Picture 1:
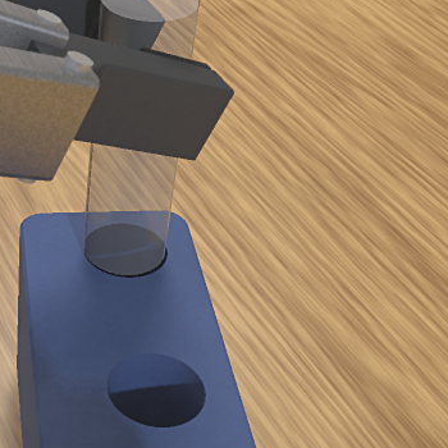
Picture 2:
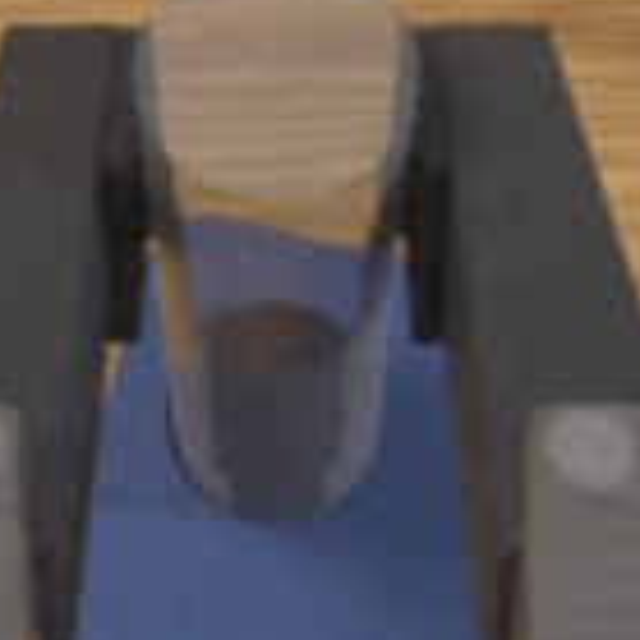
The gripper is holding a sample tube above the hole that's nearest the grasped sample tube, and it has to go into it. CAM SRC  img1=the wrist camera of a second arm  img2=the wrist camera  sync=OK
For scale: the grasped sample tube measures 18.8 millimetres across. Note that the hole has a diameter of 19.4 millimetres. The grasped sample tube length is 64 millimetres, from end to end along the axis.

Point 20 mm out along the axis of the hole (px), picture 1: [132, 180]
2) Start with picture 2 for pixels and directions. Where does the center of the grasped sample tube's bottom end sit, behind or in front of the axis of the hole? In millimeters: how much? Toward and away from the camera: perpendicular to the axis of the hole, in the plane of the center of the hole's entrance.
0.7 mm in front
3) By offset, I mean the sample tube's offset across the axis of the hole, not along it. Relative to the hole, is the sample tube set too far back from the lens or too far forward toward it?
Too far forward toward the lens, 0.7 mm.
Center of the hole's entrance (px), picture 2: [271, 406]
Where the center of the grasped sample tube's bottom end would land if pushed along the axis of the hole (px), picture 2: [276, 413]
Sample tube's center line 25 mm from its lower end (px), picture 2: [276, 300]
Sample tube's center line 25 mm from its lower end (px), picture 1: [132, 162]
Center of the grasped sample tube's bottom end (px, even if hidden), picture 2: [276, 413]
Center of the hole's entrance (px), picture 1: [125, 249]
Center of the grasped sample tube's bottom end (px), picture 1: [123, 250]
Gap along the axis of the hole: 0.1 mm
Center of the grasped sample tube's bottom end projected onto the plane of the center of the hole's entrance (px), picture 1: [123, 251]
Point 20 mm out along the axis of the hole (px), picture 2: [270, 318]
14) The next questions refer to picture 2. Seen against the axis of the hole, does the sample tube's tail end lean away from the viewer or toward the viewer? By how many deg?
0°
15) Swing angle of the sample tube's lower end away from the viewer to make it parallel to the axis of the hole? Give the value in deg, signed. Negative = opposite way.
0
